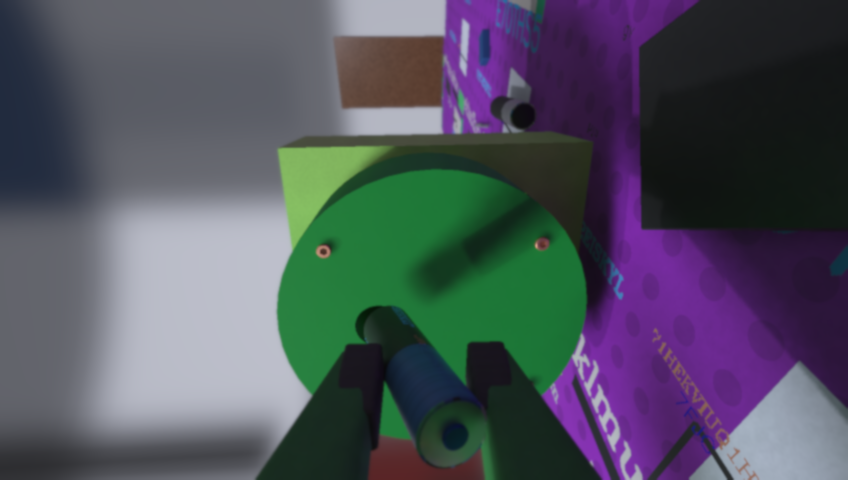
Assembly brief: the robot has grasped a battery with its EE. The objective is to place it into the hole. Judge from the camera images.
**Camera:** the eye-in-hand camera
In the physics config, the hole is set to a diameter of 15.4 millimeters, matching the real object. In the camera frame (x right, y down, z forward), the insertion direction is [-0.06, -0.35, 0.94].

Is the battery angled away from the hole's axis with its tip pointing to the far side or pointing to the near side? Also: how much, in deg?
11° to the far side
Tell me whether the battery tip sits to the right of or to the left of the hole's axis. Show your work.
Tip at (387, 327), hole at (378, 326)
Gap along the axis ≈ 9.6 mm
Pushed straight in, it lands at (388, 311)
Its miss has a component of 8.3 px right
Scale that way ≈ 3.1 px/mm
Offset = 8.3 / 3.1 = 2.7 mm
Answer: right
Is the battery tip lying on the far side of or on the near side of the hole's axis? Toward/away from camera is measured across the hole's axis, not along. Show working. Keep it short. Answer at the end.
Tip at (387, 327), hole at (378, 326)
Gap along the axis ≈ 9.6 mm
Pushed straight in, it lands at (388, 311)
Its miss has a component of 15.4 px to the near side
Scale that way ≈ 2.67 px/mm
Offset = 15.4 / 2.67 = 5.8 mm
Answer: near side
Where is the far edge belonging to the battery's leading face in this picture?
(386, 350)
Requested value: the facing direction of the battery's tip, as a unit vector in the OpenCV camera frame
[-0.33, -0.17, 0.93]
